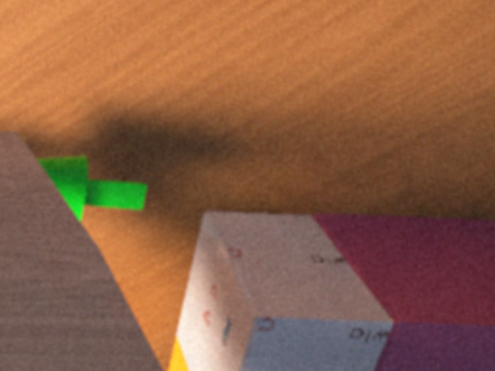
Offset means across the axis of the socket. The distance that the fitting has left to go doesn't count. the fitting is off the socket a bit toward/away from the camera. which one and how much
toward, 11.9 mm
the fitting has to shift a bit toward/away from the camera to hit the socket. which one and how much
away, 11.9 mm
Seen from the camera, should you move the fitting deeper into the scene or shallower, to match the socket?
Deeper
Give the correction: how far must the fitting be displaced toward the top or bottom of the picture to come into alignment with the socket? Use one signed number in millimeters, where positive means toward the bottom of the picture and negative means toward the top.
+25.9 mm
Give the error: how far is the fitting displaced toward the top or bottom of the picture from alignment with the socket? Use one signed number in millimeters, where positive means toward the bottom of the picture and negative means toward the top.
-25.9 mm
